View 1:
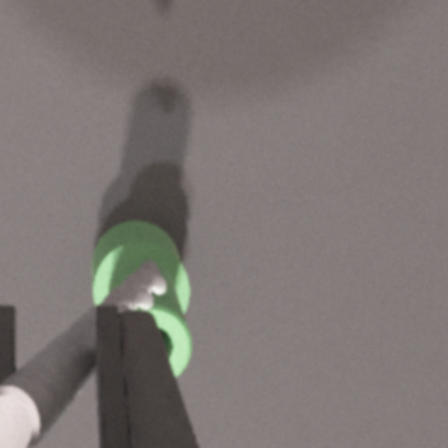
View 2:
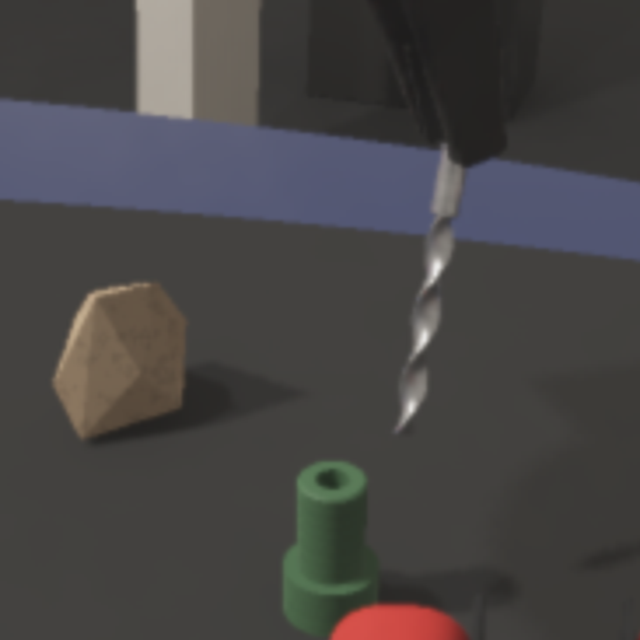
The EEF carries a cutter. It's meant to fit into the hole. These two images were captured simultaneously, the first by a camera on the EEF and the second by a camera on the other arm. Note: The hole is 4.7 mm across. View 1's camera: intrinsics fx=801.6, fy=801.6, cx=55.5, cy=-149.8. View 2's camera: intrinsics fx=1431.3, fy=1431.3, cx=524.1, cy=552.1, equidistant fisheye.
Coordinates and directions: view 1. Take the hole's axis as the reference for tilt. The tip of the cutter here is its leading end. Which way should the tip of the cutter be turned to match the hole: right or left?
Left
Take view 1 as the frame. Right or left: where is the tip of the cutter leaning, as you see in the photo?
right
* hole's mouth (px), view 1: (153, 346)
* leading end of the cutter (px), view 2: (404, 433)
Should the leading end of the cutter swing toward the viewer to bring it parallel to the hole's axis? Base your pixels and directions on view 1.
yes
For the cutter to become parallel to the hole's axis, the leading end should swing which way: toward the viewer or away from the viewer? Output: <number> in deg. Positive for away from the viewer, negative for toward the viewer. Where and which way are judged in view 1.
-18.5
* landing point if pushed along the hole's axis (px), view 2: (402, 462)
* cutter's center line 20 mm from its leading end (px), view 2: (431, 285)
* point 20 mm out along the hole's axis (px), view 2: (336, 346)
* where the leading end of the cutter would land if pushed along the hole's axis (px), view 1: (149, 258)
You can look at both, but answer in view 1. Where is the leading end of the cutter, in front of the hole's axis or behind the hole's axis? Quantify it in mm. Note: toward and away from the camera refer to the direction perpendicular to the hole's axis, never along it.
10.0 mm in front
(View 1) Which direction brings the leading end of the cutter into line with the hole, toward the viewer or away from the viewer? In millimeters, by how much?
10.0 mm away
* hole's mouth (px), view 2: (332, 479)
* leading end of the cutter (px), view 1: (154, 276)
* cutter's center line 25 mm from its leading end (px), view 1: (109, 321)
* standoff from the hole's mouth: 4.7 mm
